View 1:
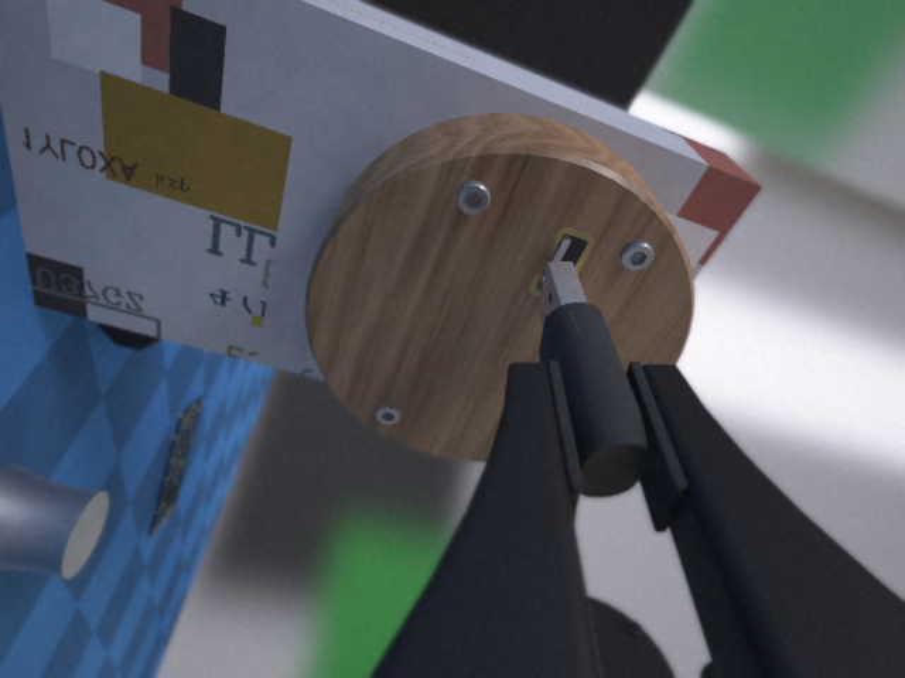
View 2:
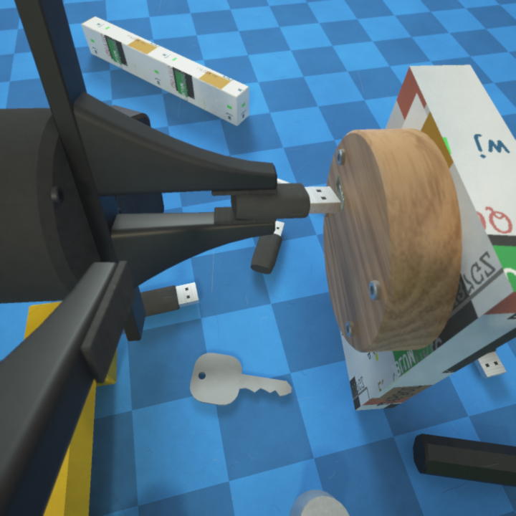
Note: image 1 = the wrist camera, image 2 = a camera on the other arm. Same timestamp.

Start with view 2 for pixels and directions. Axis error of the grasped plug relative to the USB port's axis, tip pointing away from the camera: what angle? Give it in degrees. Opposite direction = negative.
+9

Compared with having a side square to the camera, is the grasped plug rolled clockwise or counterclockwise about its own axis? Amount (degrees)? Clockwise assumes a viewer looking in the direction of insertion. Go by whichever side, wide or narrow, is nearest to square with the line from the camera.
Clockwise, 31°

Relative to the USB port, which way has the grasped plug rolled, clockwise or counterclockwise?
Counterclockwise

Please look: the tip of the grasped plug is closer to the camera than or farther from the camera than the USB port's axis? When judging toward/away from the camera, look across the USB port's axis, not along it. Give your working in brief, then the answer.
View 2: tip at (334, 199), USB port at (340, 192)
View 1: tip at (554, 287), USB port at (560, 266)
Let g be the gap along the axis, d the offset away from view 2's camera, and s the offset downward in view 2
s ≈ 2.4 mm
In view 2 it looks 2.1 mm out along the axis: 0.96 g + 0.27 d = 2.1
In view 1 it looks 3.4 mm out along the axis: 0.52 g - 0.84 d + 0.16 s = 3.4
Solving: g = 2.7 mm, d = -1.9 mm
So: Closer

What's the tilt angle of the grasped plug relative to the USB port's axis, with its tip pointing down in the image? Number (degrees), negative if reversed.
+1

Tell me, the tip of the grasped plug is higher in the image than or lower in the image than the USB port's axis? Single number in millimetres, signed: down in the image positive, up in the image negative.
+2.4

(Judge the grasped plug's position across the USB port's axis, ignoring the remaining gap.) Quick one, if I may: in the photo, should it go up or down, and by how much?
Up, 2.4 mm

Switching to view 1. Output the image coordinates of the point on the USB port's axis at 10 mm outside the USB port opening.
(568, 296)

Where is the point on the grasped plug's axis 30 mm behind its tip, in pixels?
(597, 424)

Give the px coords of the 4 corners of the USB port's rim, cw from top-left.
(564, 232), (588, 241), (557, 297), (534, 289)

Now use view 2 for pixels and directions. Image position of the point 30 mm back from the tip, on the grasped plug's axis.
(255, 201)

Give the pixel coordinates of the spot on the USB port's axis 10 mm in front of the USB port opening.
(313, 193)

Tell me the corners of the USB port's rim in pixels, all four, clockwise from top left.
(338, 176), (344, 201), (341, 209), (336, 184)

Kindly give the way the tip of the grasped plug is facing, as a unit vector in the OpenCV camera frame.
[0.97, -0.06, 0.22]

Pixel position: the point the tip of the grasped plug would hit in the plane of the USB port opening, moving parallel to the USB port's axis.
(341, 199)

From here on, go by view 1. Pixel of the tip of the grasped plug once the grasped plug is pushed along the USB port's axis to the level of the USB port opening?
(552, 279)

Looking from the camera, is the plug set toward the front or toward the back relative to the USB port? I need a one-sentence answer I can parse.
It is set toward the back.

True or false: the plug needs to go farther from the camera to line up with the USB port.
False
